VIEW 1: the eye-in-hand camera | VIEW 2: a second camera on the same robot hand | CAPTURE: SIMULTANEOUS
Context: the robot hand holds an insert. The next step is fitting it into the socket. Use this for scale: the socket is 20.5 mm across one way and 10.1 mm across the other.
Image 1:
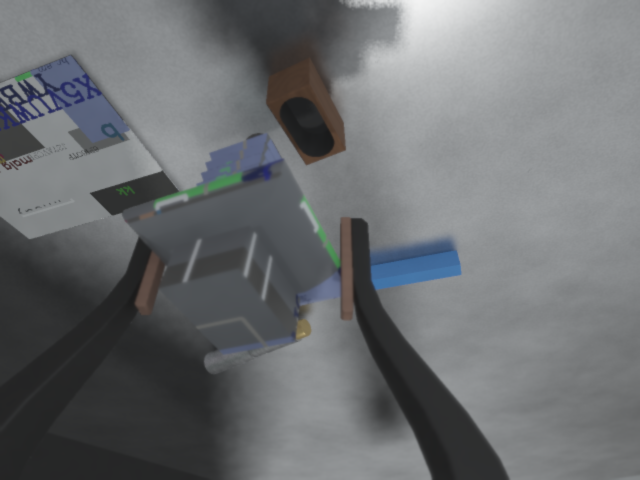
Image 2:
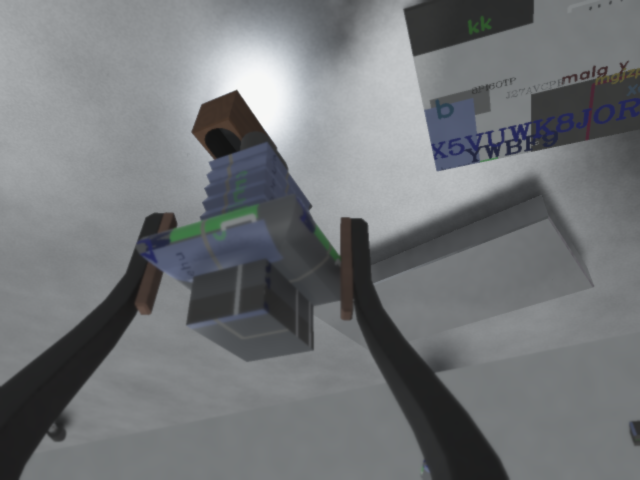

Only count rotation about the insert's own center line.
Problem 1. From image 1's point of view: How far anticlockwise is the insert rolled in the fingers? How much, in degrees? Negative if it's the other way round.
24
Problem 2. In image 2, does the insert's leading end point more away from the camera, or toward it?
away
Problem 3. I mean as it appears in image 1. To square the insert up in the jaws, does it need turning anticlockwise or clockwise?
clockwise
